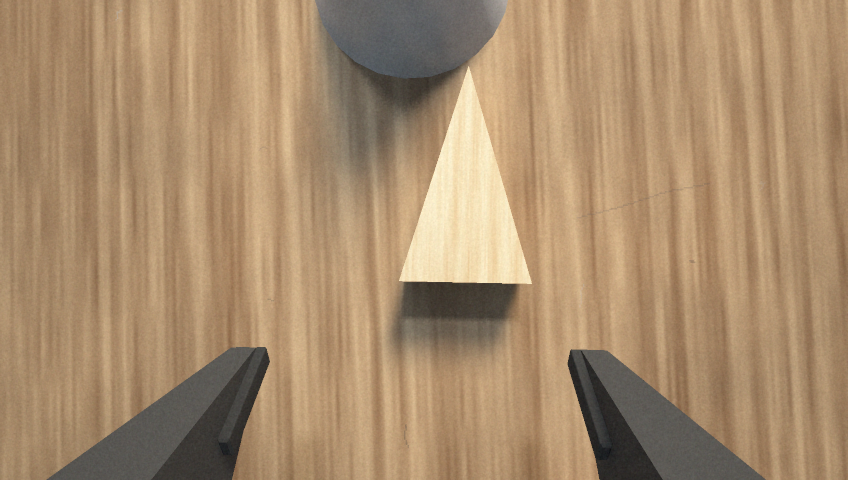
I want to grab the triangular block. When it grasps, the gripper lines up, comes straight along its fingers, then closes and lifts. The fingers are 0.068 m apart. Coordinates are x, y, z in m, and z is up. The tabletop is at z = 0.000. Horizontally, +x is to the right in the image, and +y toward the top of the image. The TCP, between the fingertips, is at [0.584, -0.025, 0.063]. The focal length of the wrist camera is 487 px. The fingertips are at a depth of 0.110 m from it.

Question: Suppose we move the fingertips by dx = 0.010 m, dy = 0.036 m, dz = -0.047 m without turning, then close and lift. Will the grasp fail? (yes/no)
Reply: no

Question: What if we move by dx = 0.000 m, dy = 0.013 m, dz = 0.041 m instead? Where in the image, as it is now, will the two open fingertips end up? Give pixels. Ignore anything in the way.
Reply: [172, 322] and [646, 324]

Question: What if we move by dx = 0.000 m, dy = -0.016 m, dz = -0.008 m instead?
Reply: [279, 413] and [559, 416]

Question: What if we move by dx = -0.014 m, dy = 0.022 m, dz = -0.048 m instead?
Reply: [277, 256] and [484, 256]

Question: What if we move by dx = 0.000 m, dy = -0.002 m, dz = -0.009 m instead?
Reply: [281, 355] and [558, 357]

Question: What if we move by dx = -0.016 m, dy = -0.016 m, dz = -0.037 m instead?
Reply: [258, 381] and [482, 383]

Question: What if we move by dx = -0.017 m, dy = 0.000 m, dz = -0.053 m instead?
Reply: [274, 322] and [474, 323]

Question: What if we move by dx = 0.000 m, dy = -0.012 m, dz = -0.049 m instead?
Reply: [319, 362] and [527, 363]
